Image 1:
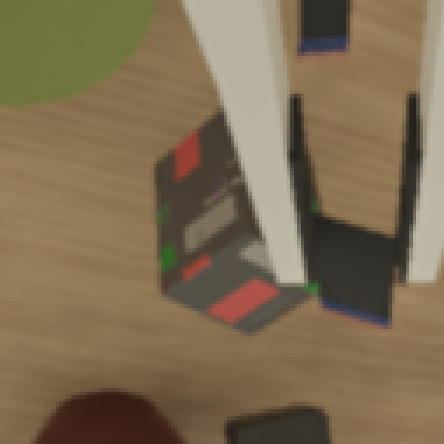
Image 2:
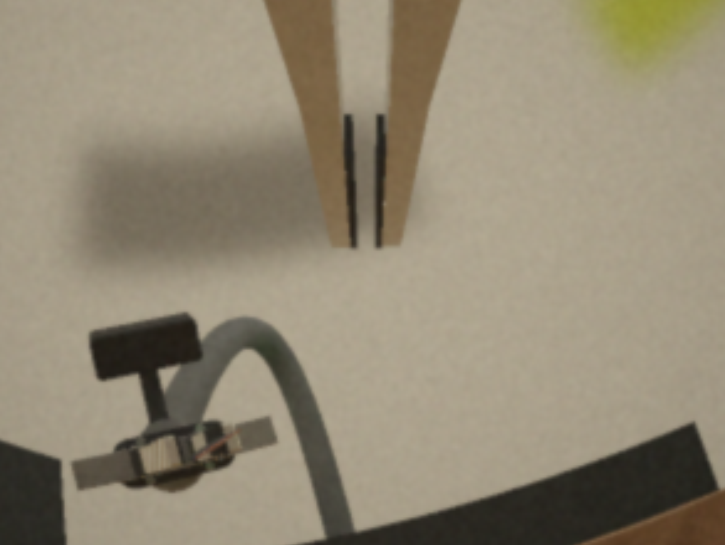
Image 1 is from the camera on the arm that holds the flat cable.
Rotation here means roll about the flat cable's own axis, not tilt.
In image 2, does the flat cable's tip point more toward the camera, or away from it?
Toward

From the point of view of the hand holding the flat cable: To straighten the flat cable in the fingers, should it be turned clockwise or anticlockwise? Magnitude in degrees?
Anticlockwise, 19°

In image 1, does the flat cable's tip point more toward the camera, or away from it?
Away

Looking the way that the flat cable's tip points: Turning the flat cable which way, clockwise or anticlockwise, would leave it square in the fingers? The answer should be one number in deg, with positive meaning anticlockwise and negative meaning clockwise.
+19

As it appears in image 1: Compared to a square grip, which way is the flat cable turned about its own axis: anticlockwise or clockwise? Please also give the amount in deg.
Clockwise, 19°

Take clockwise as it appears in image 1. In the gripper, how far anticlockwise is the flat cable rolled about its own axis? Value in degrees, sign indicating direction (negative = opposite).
-19
